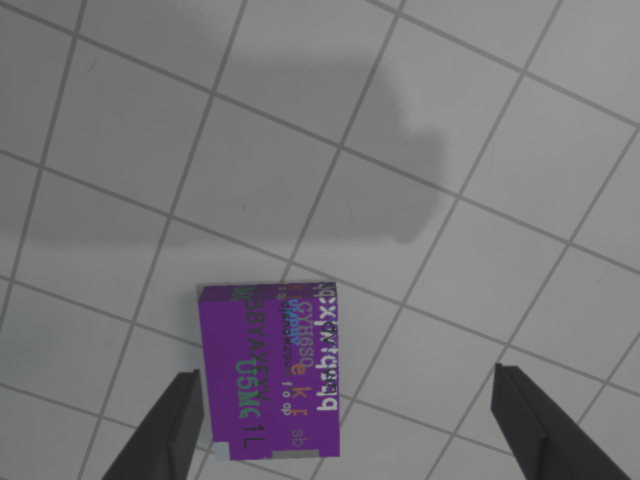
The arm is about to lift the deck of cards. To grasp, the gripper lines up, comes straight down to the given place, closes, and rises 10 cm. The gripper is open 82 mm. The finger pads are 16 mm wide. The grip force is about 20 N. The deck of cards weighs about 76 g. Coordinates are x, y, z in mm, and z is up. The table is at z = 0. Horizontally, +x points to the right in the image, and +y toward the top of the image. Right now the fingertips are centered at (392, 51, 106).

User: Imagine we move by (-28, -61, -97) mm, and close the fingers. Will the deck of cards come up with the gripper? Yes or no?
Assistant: Yes
